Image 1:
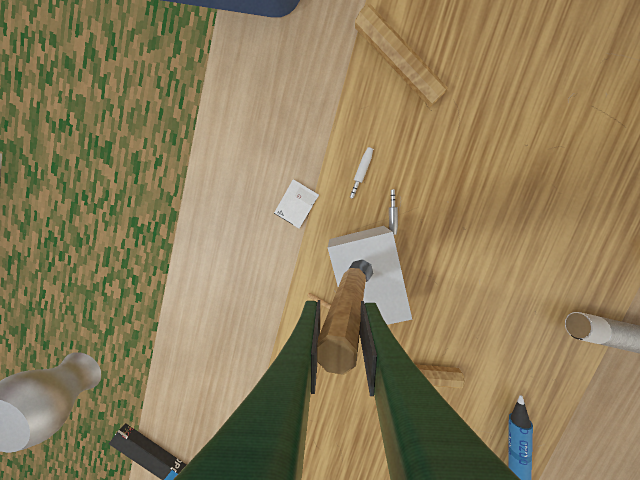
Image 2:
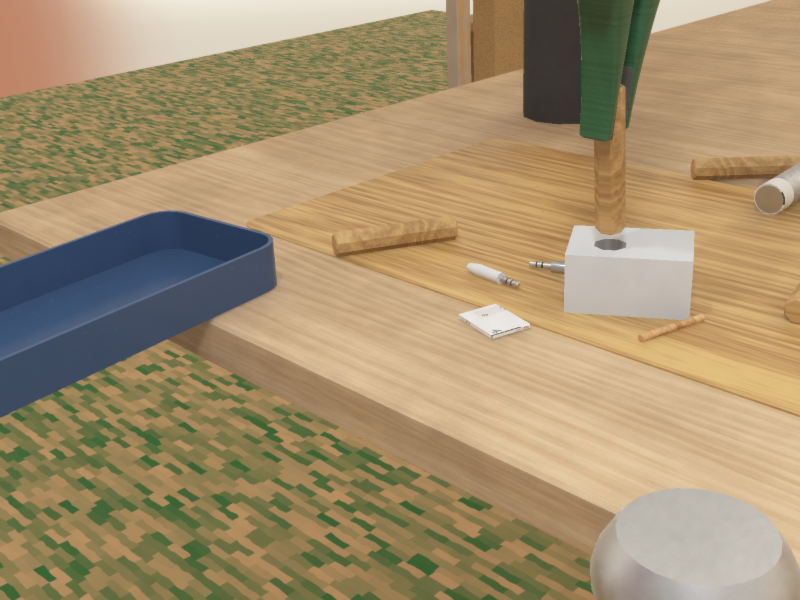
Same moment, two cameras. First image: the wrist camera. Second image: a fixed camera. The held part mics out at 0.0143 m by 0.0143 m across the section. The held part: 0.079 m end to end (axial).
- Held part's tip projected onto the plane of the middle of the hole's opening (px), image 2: (609, 248)
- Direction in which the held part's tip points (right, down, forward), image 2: [0.11, 0.85, 0.52]

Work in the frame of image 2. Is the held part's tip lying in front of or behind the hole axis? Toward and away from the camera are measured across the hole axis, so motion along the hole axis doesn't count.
In front

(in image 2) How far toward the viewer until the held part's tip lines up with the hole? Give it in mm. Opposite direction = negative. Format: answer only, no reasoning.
-5.2
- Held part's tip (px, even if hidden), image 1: (354, 278)
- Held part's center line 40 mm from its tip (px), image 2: (609, 158)
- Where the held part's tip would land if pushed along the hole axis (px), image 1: (353, 273)
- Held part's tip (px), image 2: (610, 228)
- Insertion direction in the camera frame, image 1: [0.05, -0.15, 0.99]

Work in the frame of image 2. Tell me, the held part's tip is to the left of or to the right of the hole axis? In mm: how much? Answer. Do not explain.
Left, 0.4 mm

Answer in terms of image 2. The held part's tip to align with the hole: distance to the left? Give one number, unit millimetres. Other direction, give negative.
-0.4

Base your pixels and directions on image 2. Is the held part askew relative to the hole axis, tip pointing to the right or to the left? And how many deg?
Right, 2°

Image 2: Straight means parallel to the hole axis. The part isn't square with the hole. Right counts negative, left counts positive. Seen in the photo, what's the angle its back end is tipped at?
2°
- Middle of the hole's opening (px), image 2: (610, 244)
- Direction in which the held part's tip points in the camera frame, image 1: [0.20, -0.16, 0.97]

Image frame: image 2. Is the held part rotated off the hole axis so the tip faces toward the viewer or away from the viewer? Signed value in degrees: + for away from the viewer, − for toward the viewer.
8

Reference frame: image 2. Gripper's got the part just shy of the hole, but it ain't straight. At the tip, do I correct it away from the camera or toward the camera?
Toward
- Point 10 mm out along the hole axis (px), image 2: (611, 226)
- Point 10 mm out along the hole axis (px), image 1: (362, 276)
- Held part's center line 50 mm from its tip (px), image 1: (345, 315)
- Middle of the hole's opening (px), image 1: (360, 271)
